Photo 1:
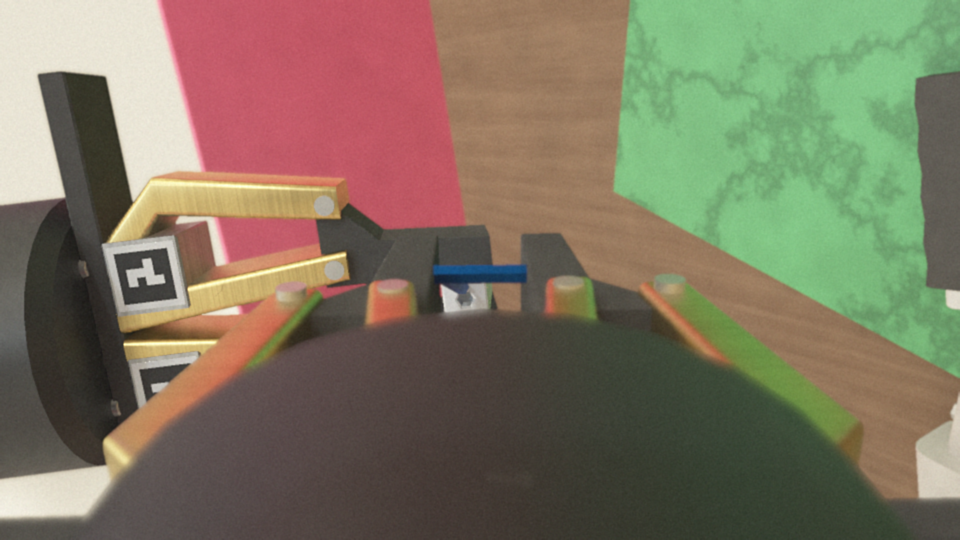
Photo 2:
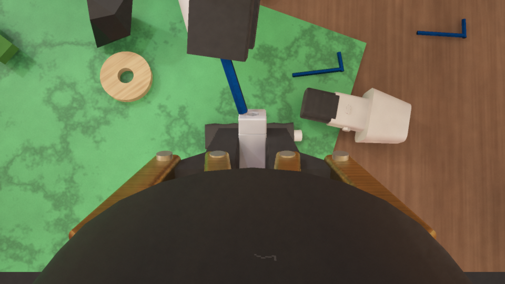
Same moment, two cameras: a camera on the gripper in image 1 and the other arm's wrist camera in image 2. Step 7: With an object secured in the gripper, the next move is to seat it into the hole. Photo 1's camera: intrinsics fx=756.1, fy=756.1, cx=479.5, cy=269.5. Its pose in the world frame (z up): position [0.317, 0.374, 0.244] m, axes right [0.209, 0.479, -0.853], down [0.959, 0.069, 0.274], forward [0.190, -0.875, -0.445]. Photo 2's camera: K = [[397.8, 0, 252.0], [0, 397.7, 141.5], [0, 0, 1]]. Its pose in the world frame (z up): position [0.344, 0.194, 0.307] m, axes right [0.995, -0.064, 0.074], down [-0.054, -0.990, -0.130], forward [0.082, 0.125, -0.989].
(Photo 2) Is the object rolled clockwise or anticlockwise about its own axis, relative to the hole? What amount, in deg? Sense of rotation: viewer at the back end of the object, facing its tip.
Clockwise, 5°

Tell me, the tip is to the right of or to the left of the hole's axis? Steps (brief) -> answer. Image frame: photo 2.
Tip at (243, 112), hole at (252, 113)
Gap along the axis ≈ 0.5 mm
Pushed straight in, it lands at (243, 114)
Its miss has a component of 9.0 px to the left
Scale that way ≈ 2.89 px/mm
Offset = 9.0 / 2.89 = 3.1 mm
Answer: Left

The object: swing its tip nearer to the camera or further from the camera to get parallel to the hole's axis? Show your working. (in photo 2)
If it were straight, the object would be seen about 69° from end-on
It's seen about 72° from end-on
Its back end leans 72 - 69 = 3° further from the camera, so its tip points nearer to the camera
Answer: Further

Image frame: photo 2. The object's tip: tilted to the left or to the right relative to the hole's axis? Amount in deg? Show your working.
Tip at (243, 112)
10 mm back along its center line: (234, 85)
If it were straight, that would be at (243, 84)
The difference has a component of 8.6 px to the left
At about 2.98 px/mm, that's 8.6 / 2.98 = 2.9 mm
Its back end leans asin(2.9 / 10) = 17° that way, so its tip points to the right
Answer: Right, 17°
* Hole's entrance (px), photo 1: (465, 299)
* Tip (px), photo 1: (461, 287)
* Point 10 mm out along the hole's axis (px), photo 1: (462, 311)
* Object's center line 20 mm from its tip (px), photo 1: (454, 281)
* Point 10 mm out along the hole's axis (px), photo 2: (252, 85)
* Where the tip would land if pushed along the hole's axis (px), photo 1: (461, 286)

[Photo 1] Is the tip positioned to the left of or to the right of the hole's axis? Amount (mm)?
Left, 0.7 mm

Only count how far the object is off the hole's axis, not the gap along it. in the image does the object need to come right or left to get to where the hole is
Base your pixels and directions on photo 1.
right
